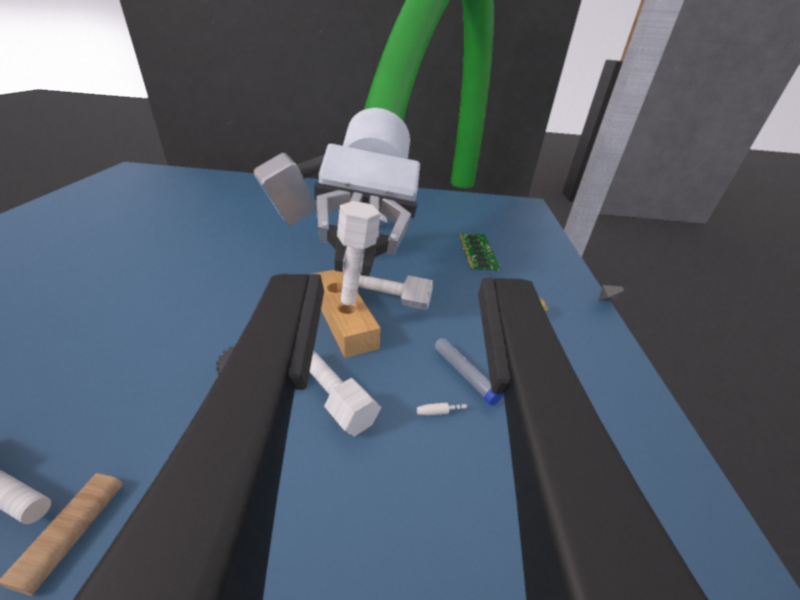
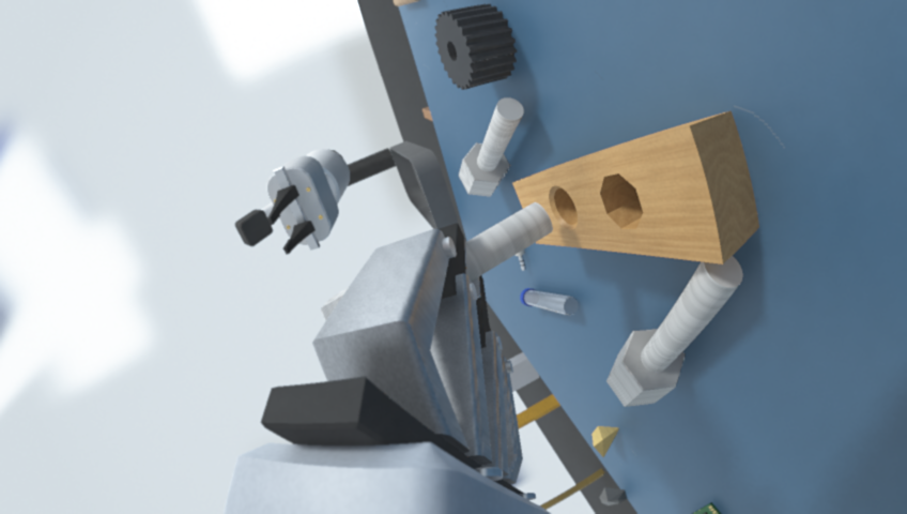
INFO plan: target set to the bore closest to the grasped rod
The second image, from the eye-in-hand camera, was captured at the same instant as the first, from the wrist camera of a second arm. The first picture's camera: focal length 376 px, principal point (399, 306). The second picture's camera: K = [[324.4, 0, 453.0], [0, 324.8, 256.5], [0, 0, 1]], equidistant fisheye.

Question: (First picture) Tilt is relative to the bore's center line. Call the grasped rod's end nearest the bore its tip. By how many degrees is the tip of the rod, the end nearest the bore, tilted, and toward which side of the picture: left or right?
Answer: 6.9° to the left

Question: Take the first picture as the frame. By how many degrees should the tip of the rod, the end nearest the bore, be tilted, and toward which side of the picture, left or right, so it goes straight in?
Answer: 6.9° to the right

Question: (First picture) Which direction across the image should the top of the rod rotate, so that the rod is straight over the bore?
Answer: Left

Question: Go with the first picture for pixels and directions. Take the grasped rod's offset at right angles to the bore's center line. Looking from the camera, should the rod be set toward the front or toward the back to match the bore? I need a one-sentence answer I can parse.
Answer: It should be set toward the back.

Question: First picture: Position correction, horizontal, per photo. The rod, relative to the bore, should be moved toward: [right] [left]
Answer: Left

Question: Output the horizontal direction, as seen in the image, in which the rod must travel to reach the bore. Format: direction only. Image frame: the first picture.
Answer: left
